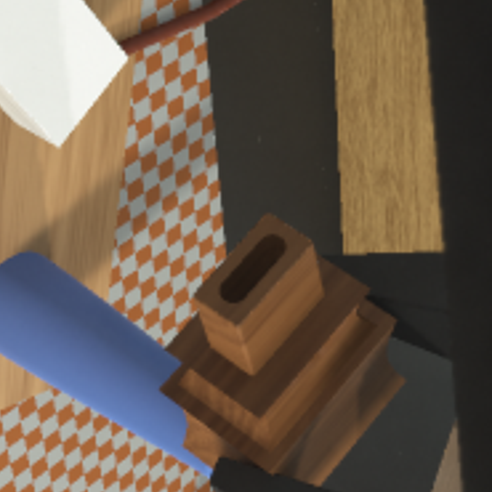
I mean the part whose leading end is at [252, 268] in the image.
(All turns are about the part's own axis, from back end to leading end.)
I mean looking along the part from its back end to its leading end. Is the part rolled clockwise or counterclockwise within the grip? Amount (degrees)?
16 degrees counterclockwise
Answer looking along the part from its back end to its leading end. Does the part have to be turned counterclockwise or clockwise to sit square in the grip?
clockwise
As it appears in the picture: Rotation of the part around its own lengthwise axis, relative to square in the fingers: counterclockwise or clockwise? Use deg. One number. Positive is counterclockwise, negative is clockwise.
-16
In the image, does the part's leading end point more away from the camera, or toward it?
toward
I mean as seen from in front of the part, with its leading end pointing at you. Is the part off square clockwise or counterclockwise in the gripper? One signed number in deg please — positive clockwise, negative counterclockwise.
16
